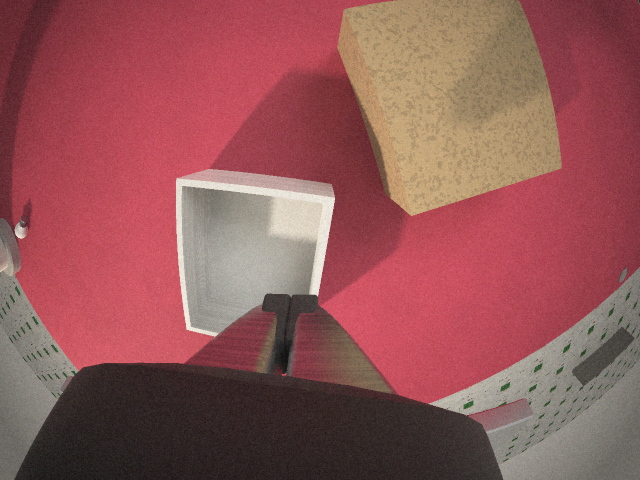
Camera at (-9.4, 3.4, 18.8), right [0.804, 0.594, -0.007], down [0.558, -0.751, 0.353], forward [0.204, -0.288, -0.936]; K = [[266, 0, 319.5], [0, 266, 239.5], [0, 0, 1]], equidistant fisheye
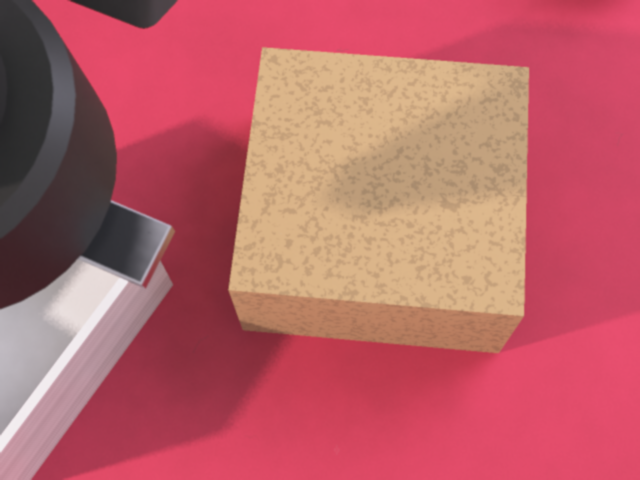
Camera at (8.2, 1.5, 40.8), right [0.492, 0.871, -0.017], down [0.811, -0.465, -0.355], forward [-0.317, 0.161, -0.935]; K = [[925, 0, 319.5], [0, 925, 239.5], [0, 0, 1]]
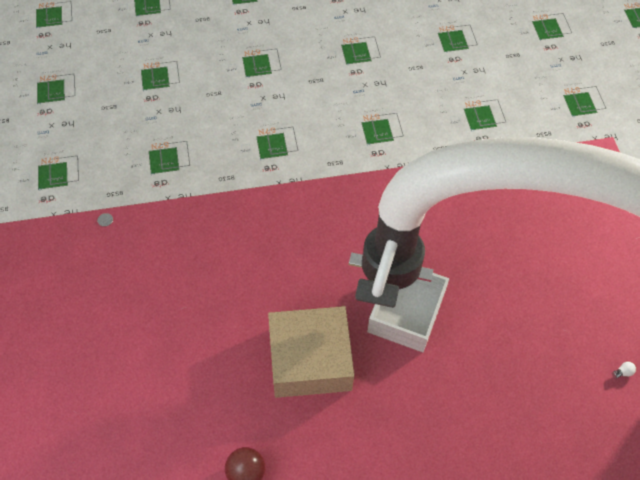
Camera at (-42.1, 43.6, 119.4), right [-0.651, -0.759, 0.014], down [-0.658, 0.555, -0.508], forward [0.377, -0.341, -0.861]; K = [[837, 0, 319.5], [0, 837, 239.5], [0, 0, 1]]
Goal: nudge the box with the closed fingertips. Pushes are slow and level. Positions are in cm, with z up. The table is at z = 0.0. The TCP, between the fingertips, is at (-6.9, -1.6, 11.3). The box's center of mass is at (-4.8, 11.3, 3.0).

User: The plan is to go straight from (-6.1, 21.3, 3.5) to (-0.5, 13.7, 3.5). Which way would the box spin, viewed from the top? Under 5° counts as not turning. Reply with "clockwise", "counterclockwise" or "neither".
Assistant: clockwise
